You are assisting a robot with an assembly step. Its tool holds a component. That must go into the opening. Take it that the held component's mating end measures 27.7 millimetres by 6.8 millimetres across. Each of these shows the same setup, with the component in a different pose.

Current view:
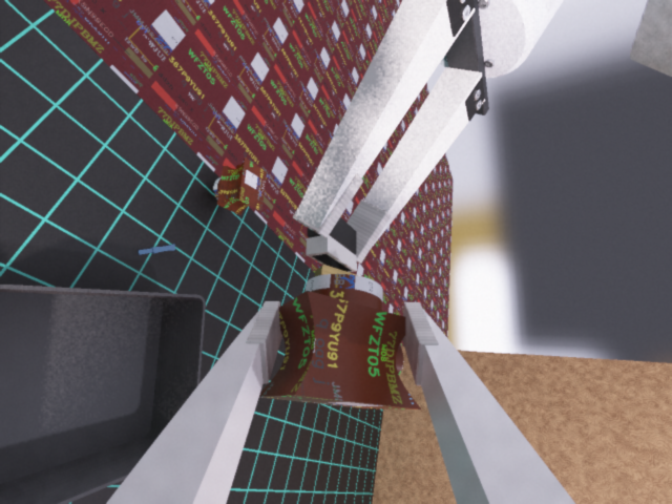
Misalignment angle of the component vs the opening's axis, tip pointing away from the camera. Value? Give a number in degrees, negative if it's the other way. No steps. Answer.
+7
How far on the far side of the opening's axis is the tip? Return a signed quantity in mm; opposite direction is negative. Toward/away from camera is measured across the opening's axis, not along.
-3
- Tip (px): [344, 274]
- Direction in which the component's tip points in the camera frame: [0.07, -0.89, 0.45]

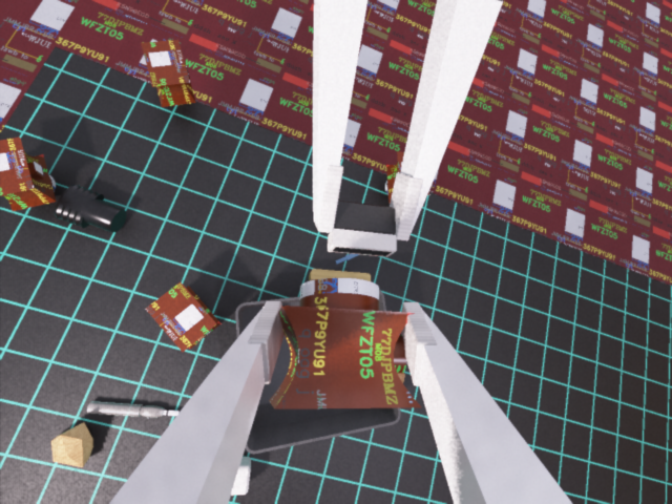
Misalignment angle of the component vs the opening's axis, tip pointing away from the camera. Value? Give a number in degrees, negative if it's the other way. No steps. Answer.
+4
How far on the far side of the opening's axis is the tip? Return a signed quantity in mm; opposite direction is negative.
-7
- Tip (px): [339, 273]
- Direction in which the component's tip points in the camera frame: [0.01, -0.94, 0.35]

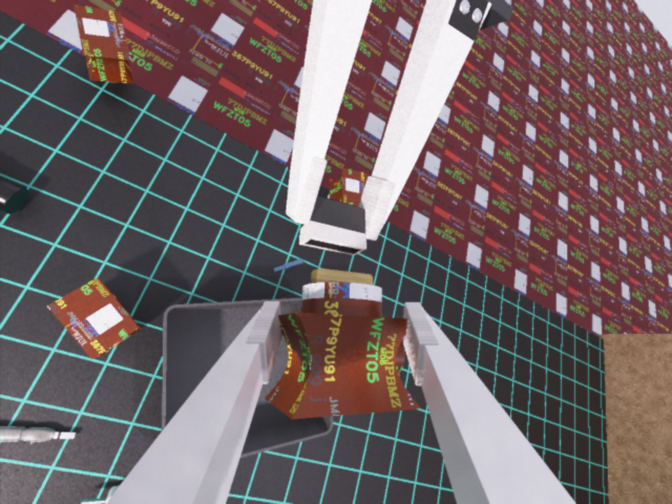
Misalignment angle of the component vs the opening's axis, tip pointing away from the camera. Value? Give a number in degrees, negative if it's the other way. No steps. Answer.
-6
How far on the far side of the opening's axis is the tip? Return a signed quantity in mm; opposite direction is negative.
-9
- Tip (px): [342, 272]
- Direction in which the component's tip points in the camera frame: [0.03, -0.97, 0.24]

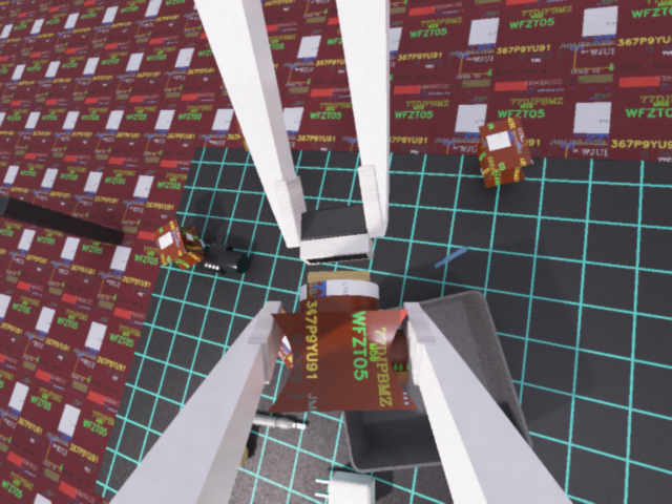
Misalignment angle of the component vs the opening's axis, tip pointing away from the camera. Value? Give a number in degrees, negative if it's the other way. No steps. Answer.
-1
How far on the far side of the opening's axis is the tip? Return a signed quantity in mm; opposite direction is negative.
+2
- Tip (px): [338, 272]
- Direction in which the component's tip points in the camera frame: [-0.03, -0.95, 0.30]

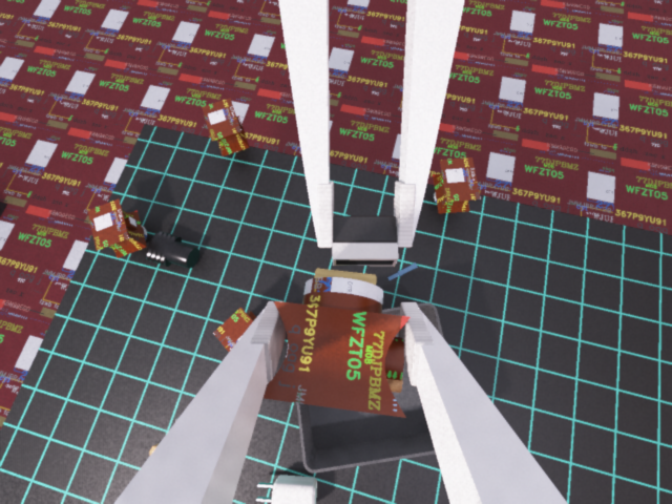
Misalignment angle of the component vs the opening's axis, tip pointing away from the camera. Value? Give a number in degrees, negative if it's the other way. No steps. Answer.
0
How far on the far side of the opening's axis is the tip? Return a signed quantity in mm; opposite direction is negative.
-10
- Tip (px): [346, 273]
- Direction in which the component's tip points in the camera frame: [0.12, -0.93, 0.35]

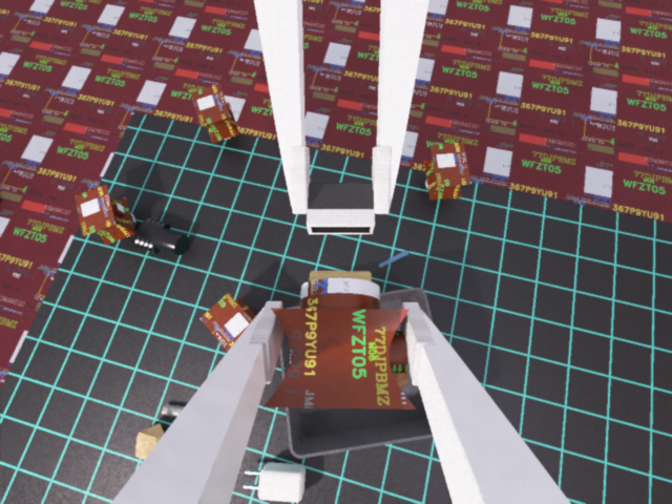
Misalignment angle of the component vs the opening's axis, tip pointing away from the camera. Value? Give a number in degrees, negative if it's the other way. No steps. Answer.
0
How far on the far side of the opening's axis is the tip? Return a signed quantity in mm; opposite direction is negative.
0
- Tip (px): [340, 273]
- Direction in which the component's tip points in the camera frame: [0.01, -0.94, 0.35]

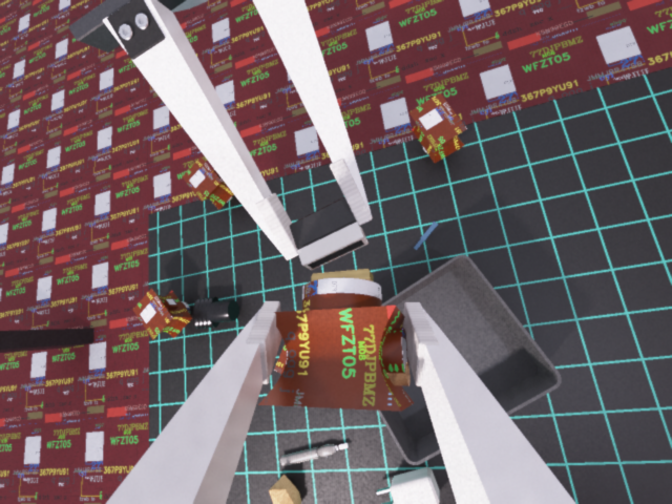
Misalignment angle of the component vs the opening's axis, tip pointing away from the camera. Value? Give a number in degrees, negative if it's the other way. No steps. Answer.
0
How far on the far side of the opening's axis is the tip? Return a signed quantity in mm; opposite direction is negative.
-2
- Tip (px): [341, 273]
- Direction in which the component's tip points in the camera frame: [0.01, -0.94, 0.35]

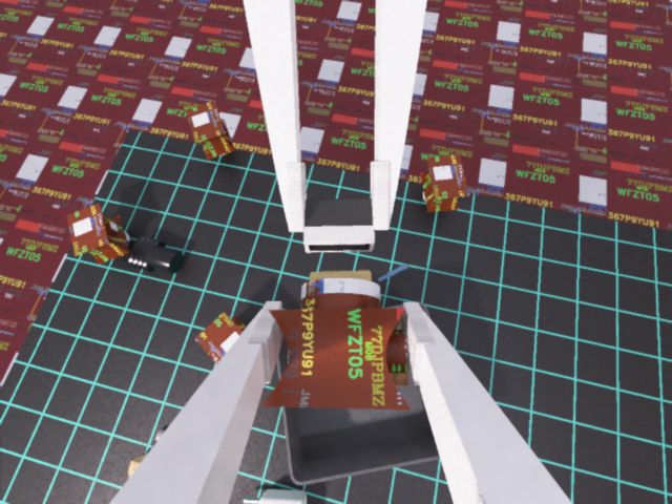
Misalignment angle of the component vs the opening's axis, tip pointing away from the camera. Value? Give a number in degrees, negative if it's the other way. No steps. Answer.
-2
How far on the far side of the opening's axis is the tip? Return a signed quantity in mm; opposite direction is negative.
+3
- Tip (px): [340, 273]
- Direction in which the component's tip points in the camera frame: [0.01, -0.94, 0.35]
